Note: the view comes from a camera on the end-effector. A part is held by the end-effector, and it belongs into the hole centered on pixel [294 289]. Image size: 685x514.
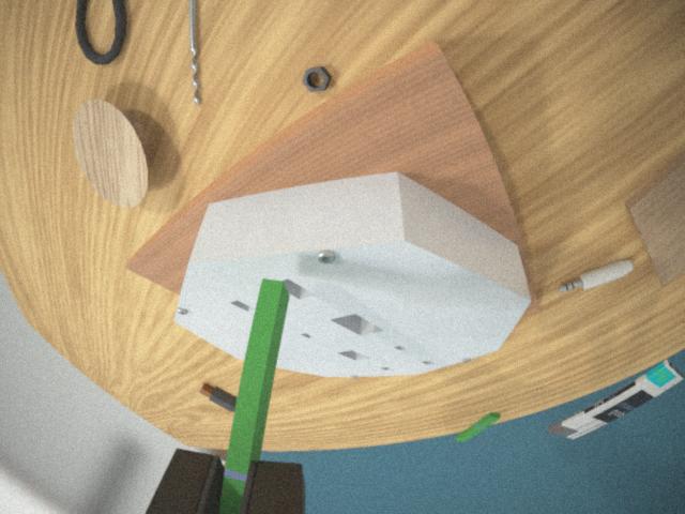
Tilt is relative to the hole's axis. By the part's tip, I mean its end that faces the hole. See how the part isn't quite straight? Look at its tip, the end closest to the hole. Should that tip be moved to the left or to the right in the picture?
Left
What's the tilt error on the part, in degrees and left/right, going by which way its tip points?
4° right
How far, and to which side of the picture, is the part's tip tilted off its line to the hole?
4° to the right
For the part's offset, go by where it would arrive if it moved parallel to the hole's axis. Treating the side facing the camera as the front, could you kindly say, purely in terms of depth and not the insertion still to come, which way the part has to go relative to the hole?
Toward the back
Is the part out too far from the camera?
No
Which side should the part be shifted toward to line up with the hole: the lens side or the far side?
the far side
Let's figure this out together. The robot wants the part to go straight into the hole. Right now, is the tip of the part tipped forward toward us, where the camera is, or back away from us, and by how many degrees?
Forward toward us, 9 degrees.
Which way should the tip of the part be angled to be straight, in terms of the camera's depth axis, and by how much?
Away from the camera, 9°
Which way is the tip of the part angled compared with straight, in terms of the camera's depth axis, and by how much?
Toward the camera, 9°
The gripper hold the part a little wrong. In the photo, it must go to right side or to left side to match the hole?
Right side
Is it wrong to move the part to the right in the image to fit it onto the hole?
No
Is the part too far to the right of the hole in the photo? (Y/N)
N
